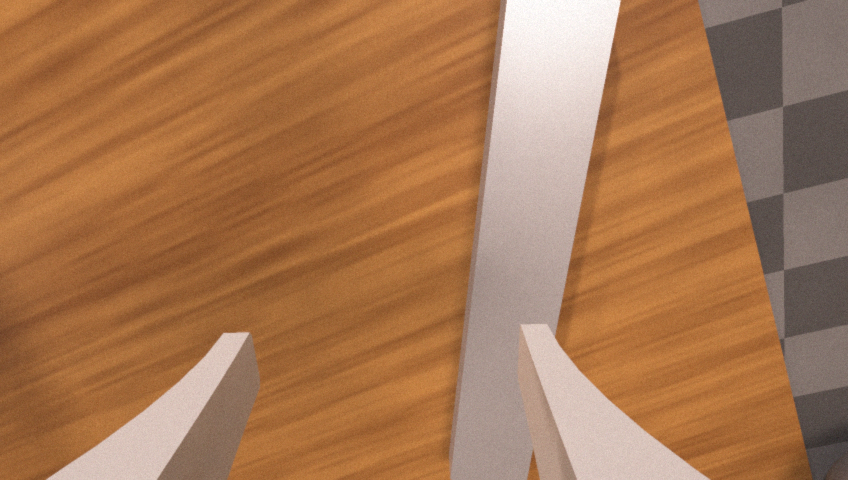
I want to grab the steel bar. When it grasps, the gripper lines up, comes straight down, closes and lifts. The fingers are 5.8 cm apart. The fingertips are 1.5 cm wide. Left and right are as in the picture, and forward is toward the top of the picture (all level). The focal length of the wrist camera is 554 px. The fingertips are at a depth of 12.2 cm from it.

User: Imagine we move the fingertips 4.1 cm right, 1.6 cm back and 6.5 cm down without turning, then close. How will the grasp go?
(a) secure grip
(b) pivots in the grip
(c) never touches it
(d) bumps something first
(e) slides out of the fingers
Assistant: a

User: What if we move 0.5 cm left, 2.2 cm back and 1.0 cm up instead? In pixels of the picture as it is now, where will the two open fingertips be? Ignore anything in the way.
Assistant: (235, 469) and (498, 462)
